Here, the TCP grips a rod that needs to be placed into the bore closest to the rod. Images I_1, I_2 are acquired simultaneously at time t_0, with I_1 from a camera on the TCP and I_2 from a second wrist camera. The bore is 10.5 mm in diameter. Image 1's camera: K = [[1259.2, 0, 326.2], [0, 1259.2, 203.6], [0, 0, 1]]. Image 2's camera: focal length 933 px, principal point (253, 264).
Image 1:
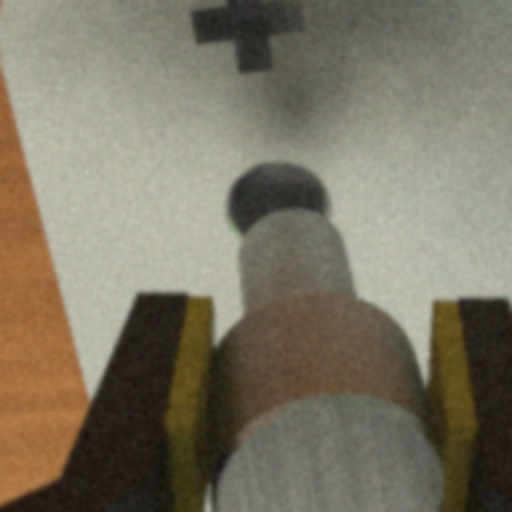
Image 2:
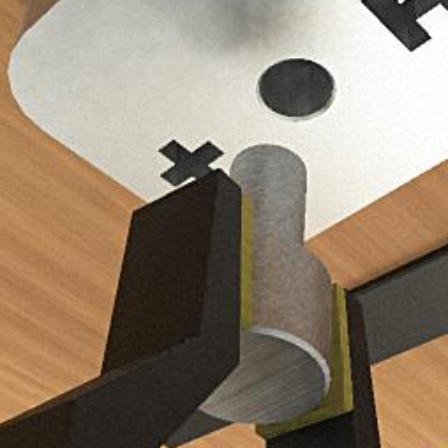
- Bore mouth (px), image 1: (278, 209)
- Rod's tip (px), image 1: (292, 257)
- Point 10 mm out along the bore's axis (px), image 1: (277, 257)
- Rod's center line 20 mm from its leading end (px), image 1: (312, 383)
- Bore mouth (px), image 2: (296, 91)
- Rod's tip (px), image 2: (268, 174)
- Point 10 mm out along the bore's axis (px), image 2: (296, 139)
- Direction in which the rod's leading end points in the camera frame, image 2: [0.07, -0.72, 0.69]
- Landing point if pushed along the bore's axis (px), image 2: (269, 95)
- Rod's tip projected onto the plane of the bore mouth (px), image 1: (292, 179)
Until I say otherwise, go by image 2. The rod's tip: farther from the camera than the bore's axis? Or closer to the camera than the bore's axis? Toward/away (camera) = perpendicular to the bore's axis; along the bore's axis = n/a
Farther
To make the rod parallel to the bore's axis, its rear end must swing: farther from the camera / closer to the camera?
Farther
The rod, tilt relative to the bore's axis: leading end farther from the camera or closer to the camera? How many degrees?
3.8 degrees farther
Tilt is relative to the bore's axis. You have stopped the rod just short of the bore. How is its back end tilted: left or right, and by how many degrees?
Left, 2.9°
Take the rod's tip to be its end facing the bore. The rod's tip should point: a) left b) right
a
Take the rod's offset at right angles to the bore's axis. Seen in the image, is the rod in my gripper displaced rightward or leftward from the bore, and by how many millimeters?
Leftward, 3.8 mm
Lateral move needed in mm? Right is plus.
3.8 mm
